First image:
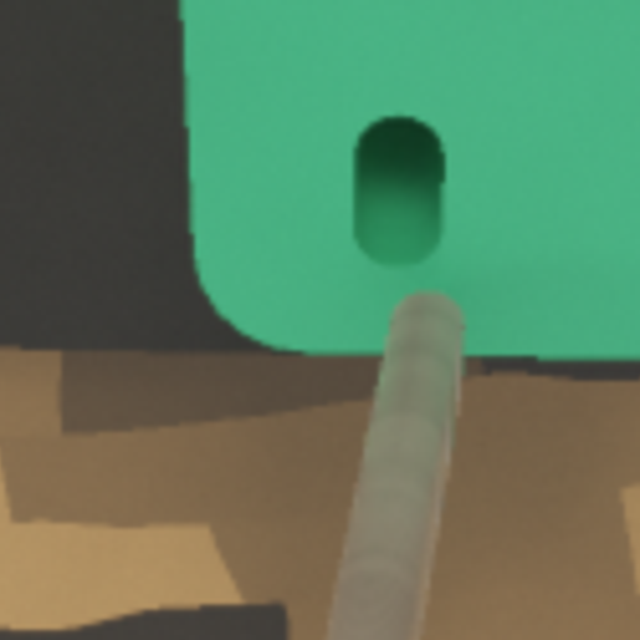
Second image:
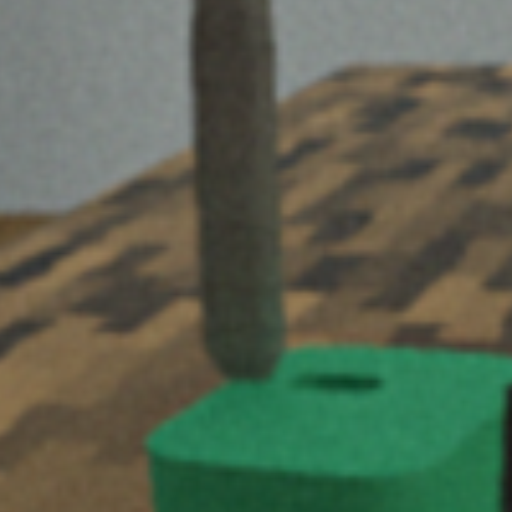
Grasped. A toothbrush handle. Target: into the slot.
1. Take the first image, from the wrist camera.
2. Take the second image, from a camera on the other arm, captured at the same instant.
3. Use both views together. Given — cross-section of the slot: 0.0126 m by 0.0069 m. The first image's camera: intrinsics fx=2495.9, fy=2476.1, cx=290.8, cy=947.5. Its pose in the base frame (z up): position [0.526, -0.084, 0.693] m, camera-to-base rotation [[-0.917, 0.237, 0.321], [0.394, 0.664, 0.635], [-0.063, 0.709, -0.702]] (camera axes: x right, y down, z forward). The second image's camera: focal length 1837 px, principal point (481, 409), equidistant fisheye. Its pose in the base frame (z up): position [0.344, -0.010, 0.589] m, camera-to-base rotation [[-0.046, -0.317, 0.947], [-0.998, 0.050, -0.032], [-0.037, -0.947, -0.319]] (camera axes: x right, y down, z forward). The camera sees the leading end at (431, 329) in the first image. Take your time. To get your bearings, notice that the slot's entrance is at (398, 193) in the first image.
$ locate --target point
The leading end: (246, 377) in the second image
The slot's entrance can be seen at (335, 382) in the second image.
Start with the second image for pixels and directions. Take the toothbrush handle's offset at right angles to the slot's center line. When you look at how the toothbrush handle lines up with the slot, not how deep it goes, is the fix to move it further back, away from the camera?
No

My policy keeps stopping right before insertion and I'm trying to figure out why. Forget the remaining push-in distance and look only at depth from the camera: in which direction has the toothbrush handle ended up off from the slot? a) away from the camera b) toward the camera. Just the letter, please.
a

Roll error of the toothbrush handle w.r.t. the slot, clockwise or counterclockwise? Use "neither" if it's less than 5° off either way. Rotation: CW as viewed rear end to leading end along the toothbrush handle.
neither

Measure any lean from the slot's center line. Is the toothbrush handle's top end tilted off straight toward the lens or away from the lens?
Away from the lens, 4 degrees.
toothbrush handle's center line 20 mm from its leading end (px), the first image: (404, 475)
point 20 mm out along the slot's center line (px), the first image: (388, 333)
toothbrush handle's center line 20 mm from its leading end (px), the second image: (239, 222)
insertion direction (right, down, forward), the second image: [0.04, 0.95, 0.32]
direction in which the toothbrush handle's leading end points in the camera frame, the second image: [0.02, 0.97, 0.25]
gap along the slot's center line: 1 mm
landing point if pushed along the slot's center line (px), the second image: (246, 383)
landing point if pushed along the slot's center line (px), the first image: (431, 324)

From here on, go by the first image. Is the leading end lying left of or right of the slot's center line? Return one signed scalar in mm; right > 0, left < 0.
+3

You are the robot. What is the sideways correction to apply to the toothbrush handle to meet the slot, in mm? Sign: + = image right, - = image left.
-3 mm
